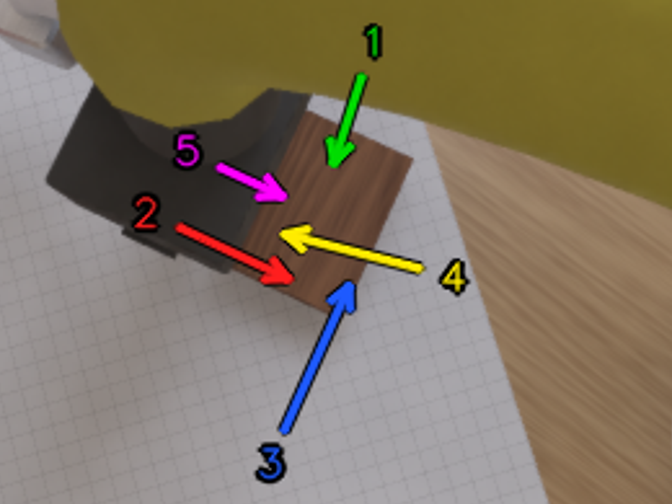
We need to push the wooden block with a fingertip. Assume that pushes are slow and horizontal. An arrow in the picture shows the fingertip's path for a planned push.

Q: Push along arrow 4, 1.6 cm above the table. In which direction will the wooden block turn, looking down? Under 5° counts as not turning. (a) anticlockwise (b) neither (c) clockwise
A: c
